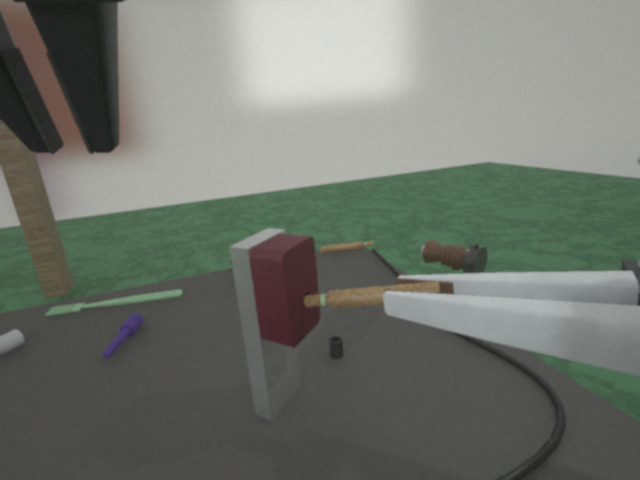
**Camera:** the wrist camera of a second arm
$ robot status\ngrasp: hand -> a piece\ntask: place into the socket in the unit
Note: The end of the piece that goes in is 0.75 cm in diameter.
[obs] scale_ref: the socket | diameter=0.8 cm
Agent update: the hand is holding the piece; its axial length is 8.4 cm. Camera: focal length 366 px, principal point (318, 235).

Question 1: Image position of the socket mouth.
(307, 298)

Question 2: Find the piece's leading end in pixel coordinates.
(306, 301)

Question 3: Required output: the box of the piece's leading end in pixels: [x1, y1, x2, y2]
[304, 295, 308, 307]

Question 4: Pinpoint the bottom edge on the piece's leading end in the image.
(306, 307)

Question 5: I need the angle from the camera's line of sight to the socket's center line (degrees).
61 deg

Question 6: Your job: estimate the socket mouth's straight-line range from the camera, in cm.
24.7 cm

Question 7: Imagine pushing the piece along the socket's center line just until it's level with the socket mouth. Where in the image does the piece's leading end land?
(305, 300)

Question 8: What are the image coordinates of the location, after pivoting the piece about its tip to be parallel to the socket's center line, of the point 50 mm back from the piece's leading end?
(379, 315)

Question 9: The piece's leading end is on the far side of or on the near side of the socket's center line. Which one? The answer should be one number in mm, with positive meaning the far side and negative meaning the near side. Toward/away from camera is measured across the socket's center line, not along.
-1.9

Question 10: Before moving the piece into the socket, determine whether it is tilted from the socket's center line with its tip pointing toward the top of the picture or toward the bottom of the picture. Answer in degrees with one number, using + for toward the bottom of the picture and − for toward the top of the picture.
14
